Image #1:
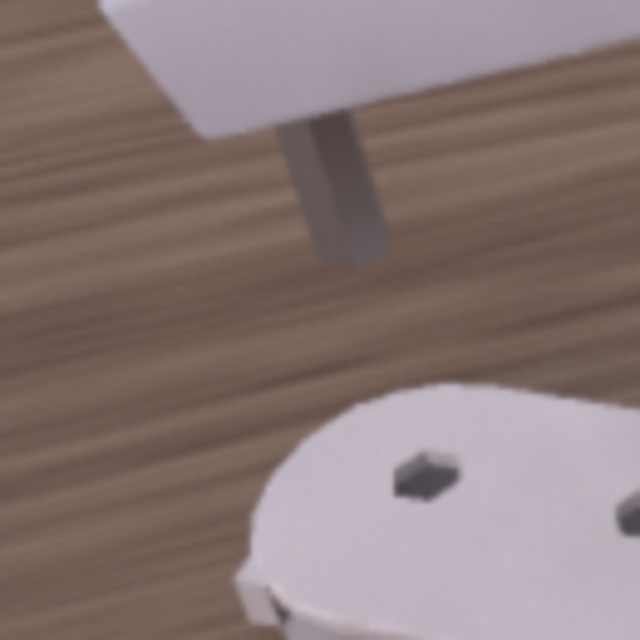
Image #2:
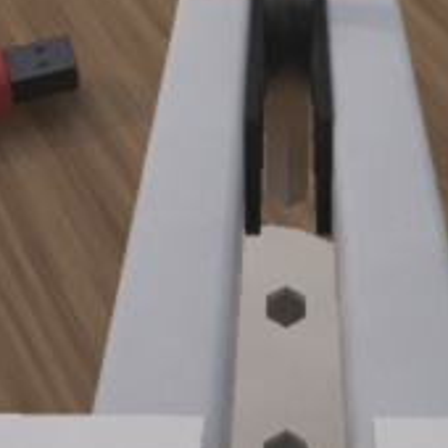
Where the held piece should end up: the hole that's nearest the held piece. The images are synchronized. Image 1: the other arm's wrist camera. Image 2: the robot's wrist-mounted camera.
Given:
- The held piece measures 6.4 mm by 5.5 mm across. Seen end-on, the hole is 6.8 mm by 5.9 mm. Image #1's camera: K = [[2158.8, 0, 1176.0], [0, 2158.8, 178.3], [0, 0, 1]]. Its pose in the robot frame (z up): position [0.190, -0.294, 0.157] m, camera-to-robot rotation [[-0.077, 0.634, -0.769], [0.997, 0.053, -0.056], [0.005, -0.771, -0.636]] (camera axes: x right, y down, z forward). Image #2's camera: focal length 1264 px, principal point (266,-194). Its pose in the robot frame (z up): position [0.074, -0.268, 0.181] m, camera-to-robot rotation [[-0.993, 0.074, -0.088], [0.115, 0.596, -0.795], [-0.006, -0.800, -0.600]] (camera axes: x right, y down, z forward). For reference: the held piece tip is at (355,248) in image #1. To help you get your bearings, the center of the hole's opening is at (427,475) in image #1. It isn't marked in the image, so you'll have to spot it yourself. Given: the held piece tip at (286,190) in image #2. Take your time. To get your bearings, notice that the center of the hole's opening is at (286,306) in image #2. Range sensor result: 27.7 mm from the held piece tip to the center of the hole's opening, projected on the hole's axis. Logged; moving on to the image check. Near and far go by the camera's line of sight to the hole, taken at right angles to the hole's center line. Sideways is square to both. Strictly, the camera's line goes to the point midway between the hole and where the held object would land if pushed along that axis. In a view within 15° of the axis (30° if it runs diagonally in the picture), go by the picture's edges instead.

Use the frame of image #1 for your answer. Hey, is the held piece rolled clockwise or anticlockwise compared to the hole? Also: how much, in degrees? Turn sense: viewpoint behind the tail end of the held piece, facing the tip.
0°

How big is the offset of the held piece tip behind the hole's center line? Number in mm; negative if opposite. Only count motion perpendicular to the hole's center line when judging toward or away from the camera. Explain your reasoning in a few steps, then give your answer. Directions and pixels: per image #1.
Image #1: tip at (355,248), hole at (427,475)
Image #2: tip at (286,190), hole at (286,306)
Let g be the gap along the axis, d the offset away from image #1's camera, and s the offset to the right in image #1
s ≈ 0.0 mm
In image #1 it looks 19.9 mm out along the axis: 0.72 g + 0.7 d = 19.9
In image #2 it looks 0.0 mm across the axis (right is positive): 0.78 d + 0.63 s = 0.0
Solving: g = 27.6 mm, d = 0.0 mm
Answer: 0.0
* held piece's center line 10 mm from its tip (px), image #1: (325,154)
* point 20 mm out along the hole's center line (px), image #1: (376,315)
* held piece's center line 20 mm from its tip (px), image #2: (287,91)
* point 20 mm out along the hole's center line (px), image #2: (286,225)
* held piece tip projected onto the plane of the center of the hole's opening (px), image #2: (286,306)
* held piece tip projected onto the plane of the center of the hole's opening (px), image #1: (426,475)

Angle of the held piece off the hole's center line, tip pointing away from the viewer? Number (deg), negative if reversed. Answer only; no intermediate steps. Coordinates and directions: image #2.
0
